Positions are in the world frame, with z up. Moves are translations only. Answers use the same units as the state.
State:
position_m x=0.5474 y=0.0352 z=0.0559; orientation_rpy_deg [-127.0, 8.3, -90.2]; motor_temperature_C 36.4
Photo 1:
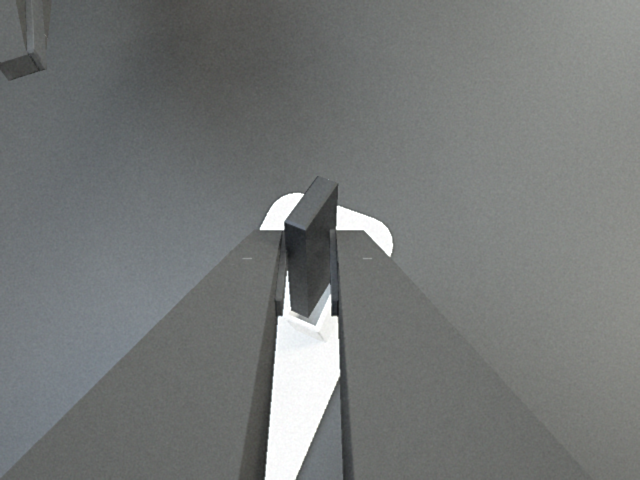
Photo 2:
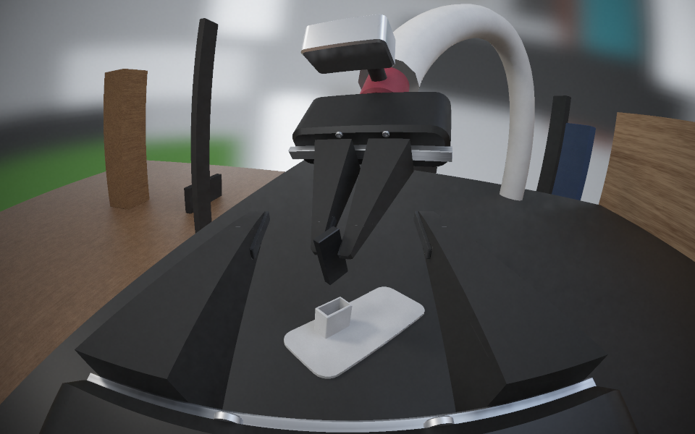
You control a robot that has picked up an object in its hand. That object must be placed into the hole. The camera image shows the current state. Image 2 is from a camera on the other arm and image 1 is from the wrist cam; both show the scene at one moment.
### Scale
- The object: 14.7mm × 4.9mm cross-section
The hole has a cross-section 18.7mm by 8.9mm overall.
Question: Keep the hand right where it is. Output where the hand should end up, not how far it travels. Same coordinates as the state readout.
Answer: x=0.5474 y=0.0352 z=0.0559
